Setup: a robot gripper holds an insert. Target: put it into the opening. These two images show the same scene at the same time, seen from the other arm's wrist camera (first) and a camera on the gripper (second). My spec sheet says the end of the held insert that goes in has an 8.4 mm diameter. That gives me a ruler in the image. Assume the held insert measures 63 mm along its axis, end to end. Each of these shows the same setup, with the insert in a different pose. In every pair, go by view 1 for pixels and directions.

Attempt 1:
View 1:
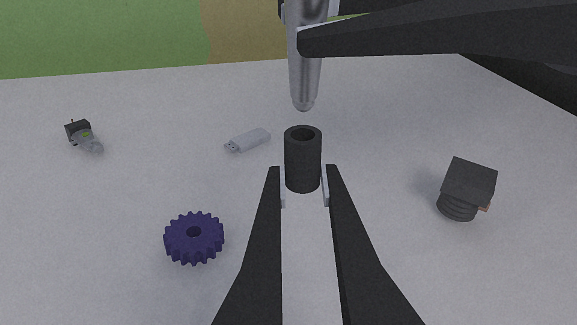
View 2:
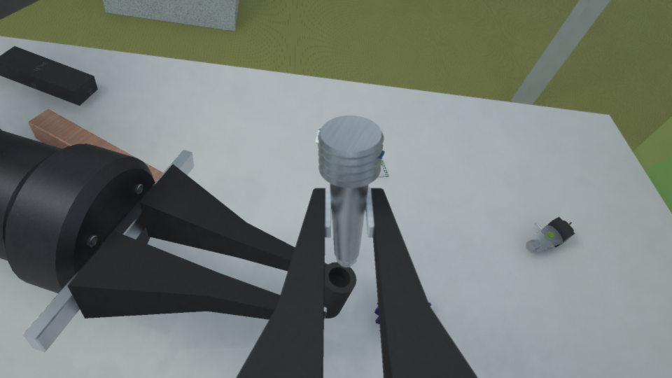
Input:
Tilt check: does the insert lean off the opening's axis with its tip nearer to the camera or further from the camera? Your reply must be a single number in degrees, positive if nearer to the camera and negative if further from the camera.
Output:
-15
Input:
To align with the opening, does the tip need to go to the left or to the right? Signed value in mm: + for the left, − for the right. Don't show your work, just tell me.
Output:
+0.1
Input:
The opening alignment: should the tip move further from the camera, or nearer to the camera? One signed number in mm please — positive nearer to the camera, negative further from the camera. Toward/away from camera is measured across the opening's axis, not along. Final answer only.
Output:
-0.4
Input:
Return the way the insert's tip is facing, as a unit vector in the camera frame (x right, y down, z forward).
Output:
[0.02, 0.63, 0.78]

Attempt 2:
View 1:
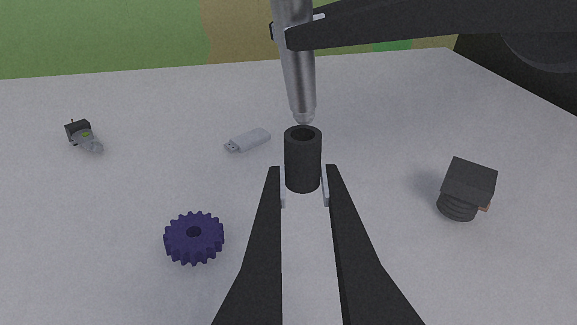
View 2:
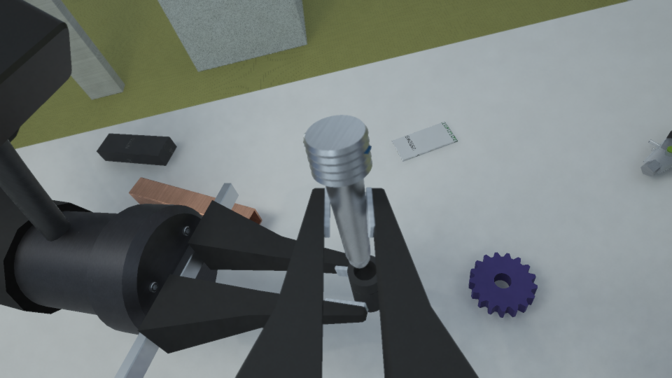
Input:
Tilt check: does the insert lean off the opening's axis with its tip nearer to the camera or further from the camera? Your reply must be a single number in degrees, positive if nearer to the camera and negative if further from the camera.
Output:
-2
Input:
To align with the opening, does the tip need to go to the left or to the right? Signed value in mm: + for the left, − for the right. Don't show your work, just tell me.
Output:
+0.7
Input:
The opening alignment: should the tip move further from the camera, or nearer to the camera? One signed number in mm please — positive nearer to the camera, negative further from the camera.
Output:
-1.2
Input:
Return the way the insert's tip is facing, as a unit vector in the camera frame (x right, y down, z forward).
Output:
[0.13, 0.78, 0.61]

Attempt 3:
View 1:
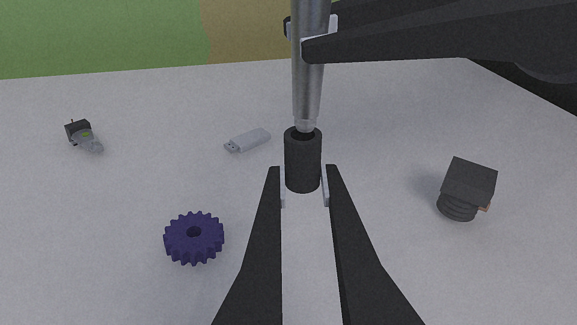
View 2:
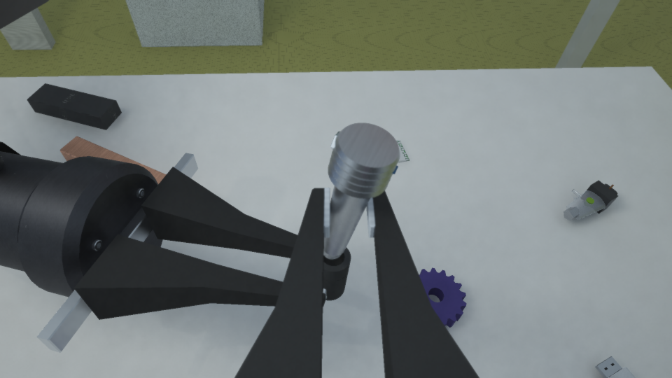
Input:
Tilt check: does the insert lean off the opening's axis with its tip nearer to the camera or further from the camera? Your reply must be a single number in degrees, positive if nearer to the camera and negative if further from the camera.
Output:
+7
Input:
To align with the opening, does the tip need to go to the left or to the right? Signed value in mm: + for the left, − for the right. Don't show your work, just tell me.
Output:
+0.8
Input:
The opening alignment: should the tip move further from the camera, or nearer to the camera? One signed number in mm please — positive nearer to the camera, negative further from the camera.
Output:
-1.1
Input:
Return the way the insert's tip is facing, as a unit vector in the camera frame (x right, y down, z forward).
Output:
[-0.01, 0.87, 0.49]

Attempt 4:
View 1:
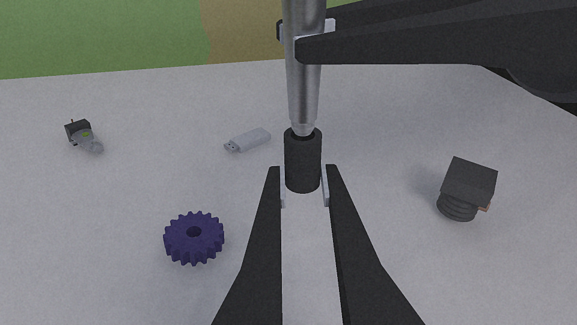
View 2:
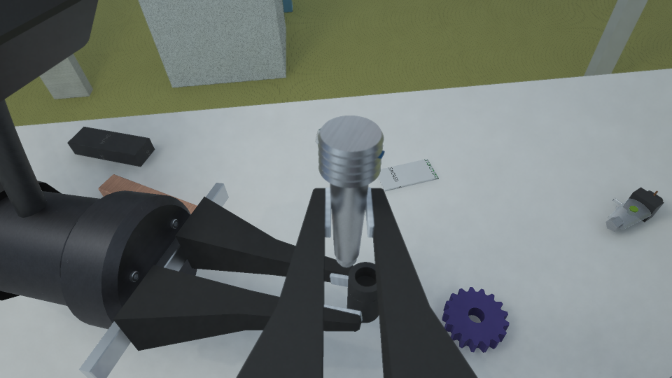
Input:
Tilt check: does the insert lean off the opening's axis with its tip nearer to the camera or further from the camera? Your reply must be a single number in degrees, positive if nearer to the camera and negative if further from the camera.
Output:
0
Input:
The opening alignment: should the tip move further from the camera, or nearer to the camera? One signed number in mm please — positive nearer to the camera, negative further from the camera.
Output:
-8.7
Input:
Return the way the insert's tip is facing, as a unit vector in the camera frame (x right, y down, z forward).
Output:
[0.02, 0.81, 0.59]

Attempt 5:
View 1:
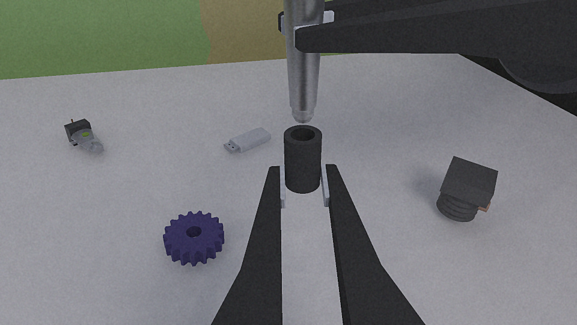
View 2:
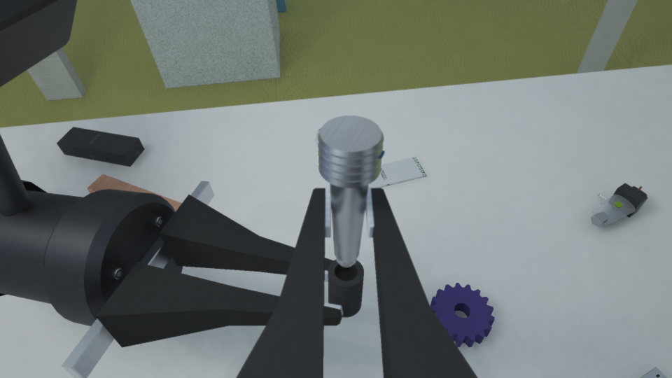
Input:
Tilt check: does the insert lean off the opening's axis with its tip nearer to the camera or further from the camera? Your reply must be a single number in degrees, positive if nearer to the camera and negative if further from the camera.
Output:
0
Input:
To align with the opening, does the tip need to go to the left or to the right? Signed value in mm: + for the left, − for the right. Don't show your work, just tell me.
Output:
0.0
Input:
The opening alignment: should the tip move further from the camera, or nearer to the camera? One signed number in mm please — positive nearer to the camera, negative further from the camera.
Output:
0.0
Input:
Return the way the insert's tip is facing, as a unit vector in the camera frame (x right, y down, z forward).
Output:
[0.02, 0.81, 0.59]

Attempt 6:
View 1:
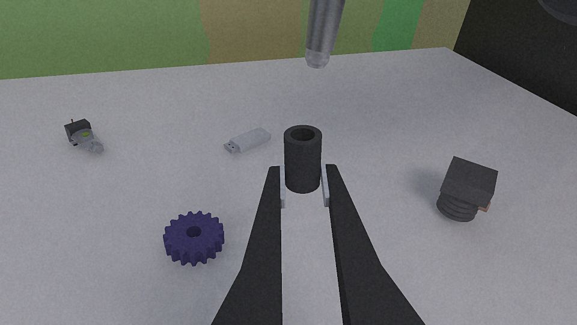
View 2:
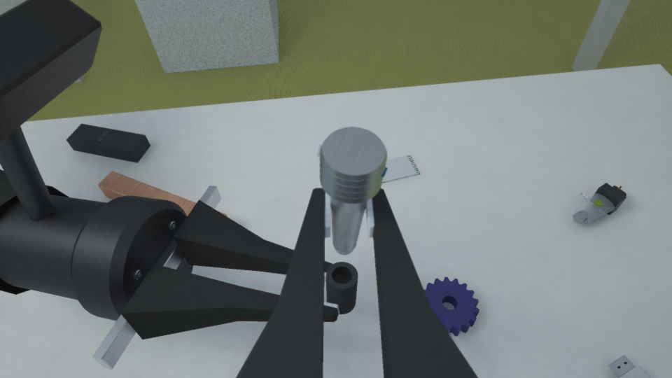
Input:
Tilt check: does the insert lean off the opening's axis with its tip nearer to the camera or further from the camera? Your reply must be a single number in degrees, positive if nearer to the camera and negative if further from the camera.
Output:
+4
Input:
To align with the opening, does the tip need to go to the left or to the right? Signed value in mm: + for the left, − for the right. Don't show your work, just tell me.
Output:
+4.3
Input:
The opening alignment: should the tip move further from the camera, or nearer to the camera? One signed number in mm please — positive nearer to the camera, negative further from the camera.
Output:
+1.6
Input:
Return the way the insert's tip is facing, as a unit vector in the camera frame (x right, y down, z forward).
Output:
[-0.13, 0.84, 0.53]
